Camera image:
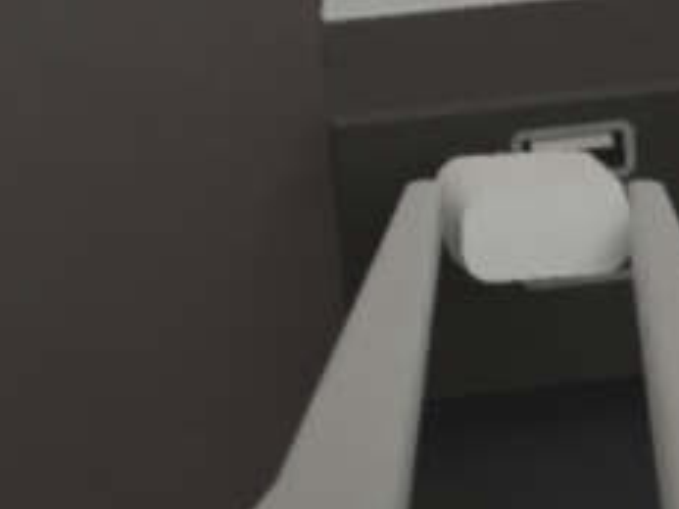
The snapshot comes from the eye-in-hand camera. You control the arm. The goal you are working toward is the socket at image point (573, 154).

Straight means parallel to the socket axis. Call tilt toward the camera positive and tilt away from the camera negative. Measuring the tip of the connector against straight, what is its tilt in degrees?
-11°
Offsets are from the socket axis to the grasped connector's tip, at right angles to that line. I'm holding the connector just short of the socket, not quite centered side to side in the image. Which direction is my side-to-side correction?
Rightward.
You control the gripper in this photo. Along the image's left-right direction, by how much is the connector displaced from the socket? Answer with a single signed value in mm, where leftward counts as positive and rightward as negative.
+8.4 mm
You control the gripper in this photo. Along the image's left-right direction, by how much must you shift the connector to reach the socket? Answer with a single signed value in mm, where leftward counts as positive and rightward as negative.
-8.4 mm
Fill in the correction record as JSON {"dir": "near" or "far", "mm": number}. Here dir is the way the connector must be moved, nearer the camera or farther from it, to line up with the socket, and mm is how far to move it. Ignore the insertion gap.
{"dir": "far", "mm": 6.1}
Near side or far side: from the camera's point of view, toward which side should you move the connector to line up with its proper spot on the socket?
Far side
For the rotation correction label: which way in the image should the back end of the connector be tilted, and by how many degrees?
Left, 6°
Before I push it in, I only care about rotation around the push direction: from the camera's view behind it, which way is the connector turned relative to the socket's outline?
Clockwise
